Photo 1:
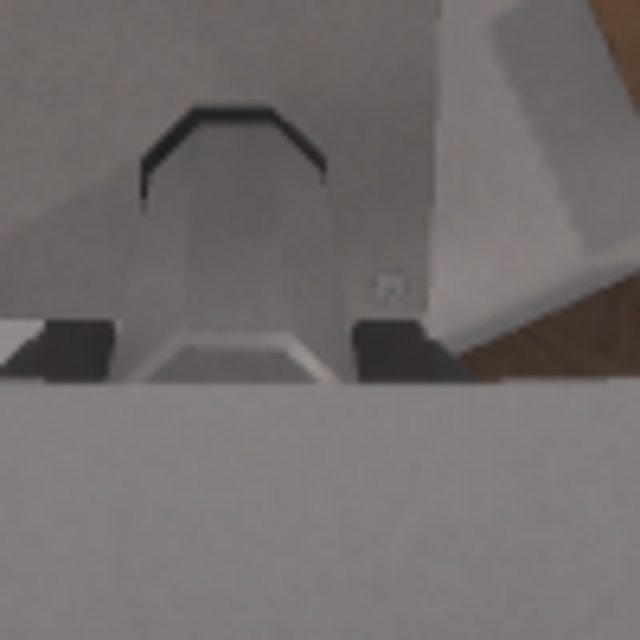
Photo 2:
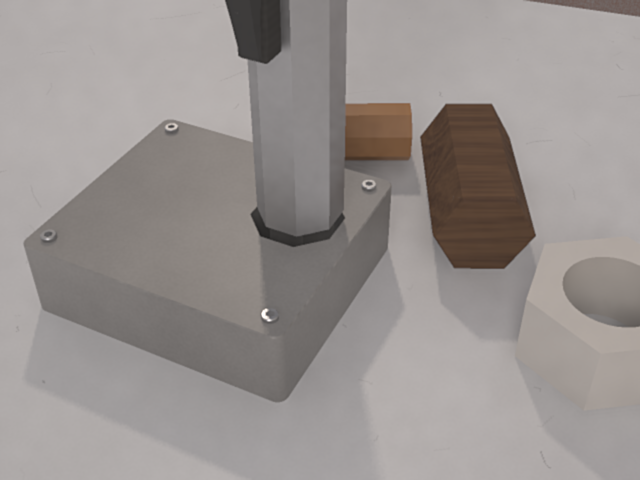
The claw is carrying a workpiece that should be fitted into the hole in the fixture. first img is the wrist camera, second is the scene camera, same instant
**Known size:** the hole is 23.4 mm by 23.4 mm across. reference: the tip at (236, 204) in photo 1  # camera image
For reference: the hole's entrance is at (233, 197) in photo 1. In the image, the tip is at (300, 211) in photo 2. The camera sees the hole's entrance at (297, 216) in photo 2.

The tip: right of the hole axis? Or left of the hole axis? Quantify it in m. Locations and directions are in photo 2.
right, 0.0007 m
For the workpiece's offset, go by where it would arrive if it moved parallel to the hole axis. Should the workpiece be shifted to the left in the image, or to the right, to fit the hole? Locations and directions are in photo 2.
It should be shifted to the left.
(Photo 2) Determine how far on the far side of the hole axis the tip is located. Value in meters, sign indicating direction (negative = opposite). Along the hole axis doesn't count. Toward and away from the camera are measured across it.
0.0001
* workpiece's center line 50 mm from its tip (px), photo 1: (234, 361)
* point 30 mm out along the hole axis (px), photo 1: (231, 278)
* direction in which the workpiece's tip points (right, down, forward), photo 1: [-0.01, -0.16, 0.99]
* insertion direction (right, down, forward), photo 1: [-0.01, -0.16, 0.99]
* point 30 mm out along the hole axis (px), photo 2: (295, 119)
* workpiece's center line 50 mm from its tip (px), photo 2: (296, 38)
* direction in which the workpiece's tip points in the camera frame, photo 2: [0.01, 0.76, 0.65]
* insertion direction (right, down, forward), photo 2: [0.00, 0.76, 0.65]
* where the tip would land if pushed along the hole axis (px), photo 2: (300, 215)
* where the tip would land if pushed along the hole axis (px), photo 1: (237, 201)
